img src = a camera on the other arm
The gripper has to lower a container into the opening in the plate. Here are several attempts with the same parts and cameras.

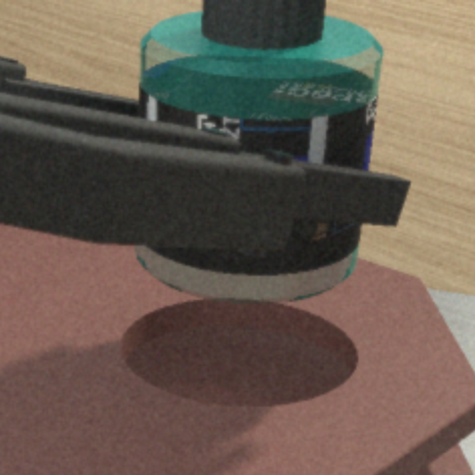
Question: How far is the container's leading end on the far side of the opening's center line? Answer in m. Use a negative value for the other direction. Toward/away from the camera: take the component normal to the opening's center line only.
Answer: 0.000

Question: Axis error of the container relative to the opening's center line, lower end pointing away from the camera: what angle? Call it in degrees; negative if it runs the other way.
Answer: 0.0

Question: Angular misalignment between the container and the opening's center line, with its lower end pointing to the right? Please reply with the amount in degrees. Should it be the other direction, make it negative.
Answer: 0.0

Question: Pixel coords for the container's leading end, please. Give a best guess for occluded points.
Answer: (244, 261)

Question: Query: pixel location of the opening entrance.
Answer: (238, 348)

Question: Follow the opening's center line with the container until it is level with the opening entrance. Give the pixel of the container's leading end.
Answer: (238, 348)

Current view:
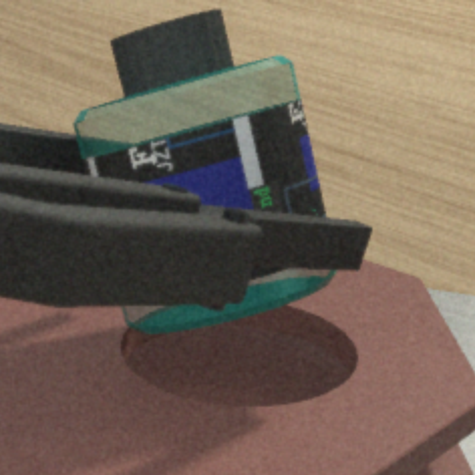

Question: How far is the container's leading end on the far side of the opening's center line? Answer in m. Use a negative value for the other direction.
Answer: -0.002

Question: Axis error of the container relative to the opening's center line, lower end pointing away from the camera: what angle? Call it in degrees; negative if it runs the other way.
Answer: -15.8

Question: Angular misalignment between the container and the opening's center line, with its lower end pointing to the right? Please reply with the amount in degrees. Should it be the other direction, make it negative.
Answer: +17.4

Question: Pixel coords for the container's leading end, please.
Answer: (232, 304)

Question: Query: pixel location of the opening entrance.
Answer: (238, 348)

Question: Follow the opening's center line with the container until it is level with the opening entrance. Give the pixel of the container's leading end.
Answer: (228, 351)

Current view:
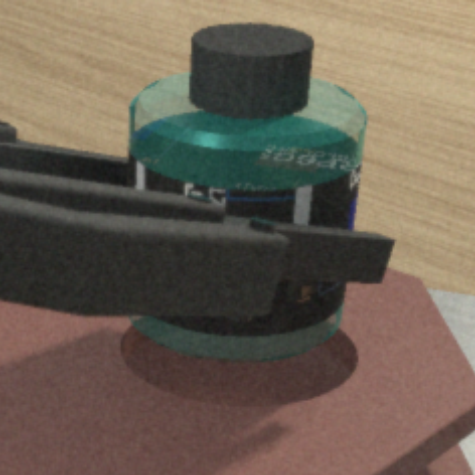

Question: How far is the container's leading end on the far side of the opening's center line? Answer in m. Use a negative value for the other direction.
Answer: -0.002

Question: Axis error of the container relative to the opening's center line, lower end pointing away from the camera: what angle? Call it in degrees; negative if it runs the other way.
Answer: +1.1

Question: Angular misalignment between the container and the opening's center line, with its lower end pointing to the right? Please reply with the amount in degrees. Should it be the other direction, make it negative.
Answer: -0.2

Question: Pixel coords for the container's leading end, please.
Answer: (232, 315)

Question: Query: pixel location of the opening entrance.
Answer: (238, 348)

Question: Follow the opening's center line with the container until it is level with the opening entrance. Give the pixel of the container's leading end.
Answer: (229, 351)

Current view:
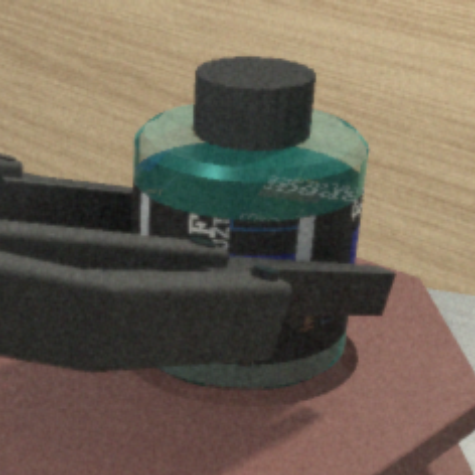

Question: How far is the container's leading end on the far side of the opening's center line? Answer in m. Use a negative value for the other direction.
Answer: -0.002

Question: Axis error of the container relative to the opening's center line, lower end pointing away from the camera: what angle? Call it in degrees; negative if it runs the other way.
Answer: 0.0

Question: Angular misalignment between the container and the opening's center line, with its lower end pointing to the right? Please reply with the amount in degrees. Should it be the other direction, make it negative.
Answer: 0.0

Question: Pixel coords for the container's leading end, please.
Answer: (235, 343)

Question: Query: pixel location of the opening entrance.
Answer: (238, 348)

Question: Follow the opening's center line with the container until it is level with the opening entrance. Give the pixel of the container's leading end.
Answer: (235, 353)

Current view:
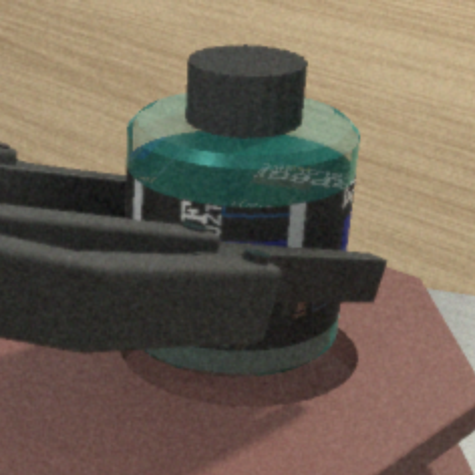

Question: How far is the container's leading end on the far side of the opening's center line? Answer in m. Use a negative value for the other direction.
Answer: +0.001

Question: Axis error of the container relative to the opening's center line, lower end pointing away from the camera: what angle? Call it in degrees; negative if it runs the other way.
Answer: 0.0

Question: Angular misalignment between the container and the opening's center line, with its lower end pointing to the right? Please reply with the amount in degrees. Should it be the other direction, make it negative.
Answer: 0.0

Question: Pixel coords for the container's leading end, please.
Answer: (228, 331)

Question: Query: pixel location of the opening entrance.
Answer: (238, 348)

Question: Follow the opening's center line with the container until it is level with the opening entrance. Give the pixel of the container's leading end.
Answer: (227, 346)

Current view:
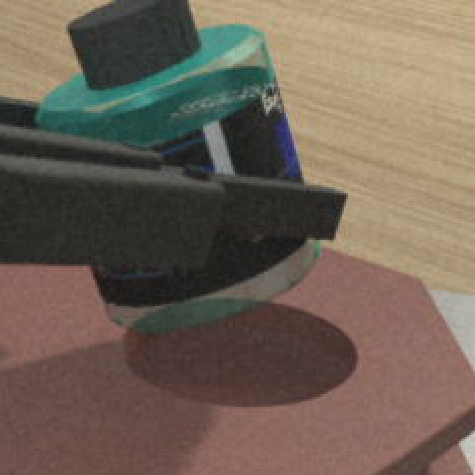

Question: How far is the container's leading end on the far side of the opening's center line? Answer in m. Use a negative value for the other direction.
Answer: -0.007

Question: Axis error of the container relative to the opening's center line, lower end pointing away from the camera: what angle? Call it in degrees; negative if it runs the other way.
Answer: -2.1

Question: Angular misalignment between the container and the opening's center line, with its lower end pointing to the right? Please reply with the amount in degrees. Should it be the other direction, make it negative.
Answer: +20.1

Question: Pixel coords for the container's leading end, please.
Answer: (214, 284)

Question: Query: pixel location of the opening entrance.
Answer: (238, 348)

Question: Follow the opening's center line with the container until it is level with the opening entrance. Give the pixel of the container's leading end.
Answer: (209, 360)

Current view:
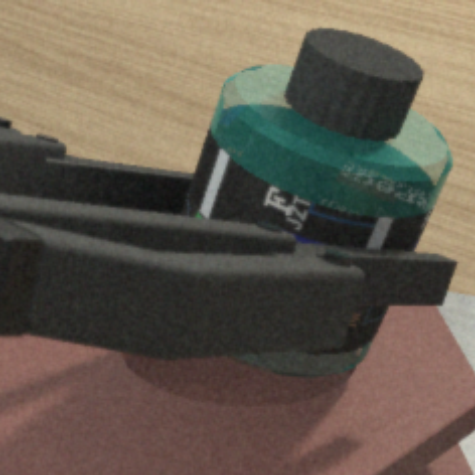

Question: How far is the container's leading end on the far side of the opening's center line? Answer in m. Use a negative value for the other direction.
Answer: -0.005

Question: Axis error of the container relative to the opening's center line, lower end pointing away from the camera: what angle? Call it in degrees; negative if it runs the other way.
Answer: +2.9

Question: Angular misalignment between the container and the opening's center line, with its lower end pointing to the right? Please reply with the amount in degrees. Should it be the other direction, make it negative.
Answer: -14.6

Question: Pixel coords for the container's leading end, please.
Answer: (262, 318)

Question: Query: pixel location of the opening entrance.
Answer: (238, 348)

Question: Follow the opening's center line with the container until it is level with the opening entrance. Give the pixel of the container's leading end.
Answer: (258, 360)

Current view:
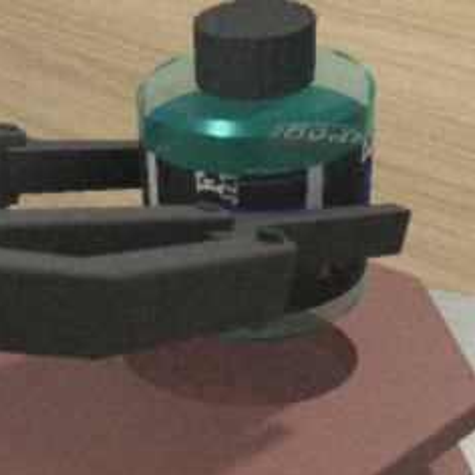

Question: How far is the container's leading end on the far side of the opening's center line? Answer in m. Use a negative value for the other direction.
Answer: +0.003

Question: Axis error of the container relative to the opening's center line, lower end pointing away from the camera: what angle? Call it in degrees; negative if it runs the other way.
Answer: +5.2

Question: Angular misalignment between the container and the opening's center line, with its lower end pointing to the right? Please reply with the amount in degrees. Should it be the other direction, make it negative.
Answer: +4.3

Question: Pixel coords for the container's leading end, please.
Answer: (255, 290)

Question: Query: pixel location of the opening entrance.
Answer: (238, 348)

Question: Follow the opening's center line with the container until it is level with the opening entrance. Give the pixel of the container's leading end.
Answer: (251, 342)
